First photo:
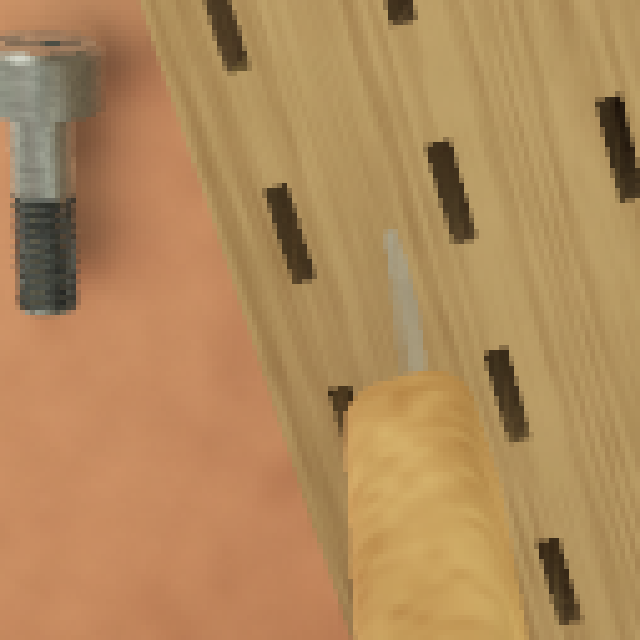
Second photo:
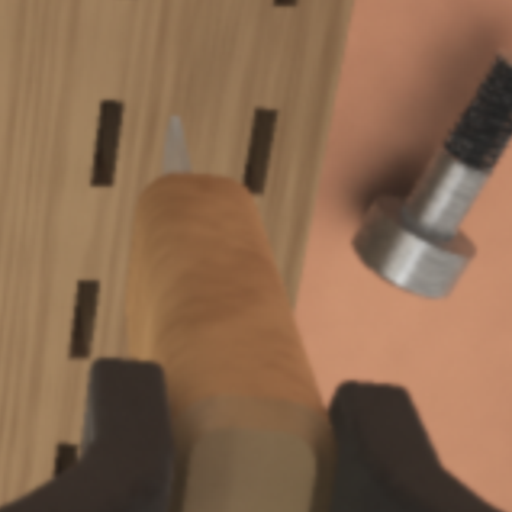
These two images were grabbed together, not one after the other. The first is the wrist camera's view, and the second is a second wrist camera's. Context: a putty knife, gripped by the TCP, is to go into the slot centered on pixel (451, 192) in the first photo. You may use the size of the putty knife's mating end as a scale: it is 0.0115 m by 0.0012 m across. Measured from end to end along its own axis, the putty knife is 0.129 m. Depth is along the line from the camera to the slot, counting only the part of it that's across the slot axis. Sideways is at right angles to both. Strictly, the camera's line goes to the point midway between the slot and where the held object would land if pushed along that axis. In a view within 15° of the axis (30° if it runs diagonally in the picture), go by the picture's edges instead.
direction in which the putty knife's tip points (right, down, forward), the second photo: [0.05, -0.34, 0.94]
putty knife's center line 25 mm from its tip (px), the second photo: (176, 188)
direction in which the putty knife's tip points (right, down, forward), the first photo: [-0.02, -0.55, 0.84]
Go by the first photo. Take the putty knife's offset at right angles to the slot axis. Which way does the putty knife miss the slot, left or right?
left
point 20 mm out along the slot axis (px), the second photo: (126, 201)
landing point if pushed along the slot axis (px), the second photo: (160, 125)
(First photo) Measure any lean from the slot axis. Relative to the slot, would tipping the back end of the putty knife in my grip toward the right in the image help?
No
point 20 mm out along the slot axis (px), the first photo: (435, 236)
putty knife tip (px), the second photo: (167, 142)
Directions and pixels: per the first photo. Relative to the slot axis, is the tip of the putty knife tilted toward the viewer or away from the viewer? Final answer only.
toward
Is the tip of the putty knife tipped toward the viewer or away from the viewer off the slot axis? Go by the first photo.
toward
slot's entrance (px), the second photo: (107, 144)
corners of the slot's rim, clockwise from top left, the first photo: (424, 146), (450, 139), (477, 239), (452, 245)
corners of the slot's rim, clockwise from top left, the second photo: (100, 99), (124, 101), (113, 187), (89, 186)
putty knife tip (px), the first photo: (399, 245)
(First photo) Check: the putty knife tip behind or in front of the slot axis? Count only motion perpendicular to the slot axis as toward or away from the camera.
behind
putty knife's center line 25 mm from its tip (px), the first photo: (408, 328)
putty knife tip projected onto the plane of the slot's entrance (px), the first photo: (404, 231)
